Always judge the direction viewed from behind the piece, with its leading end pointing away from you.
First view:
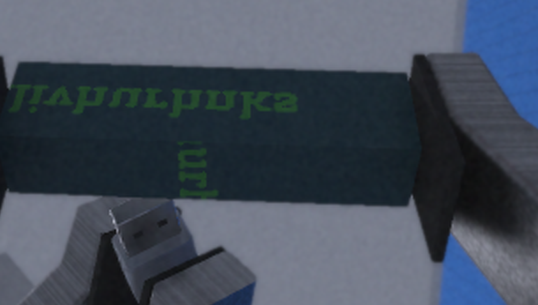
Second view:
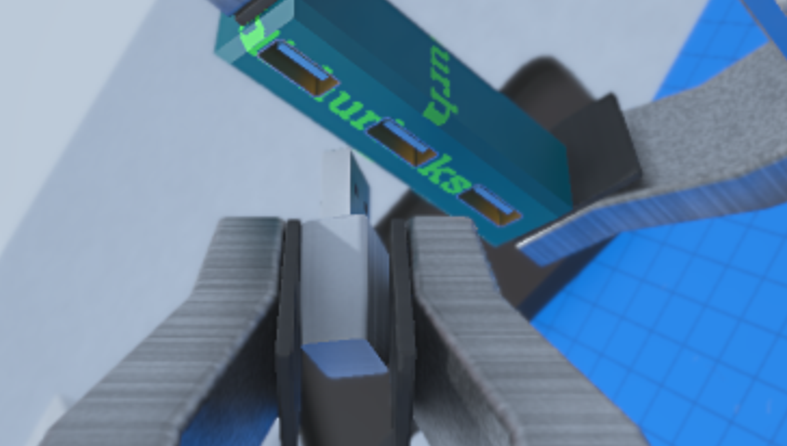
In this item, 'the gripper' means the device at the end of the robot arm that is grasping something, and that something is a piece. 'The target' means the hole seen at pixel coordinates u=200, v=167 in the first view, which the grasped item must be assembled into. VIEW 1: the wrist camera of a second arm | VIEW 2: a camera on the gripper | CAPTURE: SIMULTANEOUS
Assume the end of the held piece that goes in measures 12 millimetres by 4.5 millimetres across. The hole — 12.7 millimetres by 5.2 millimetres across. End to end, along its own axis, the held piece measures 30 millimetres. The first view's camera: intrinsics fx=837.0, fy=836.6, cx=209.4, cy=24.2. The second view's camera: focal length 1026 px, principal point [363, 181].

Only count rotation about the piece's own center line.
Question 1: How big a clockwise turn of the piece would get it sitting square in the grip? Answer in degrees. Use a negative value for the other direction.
16
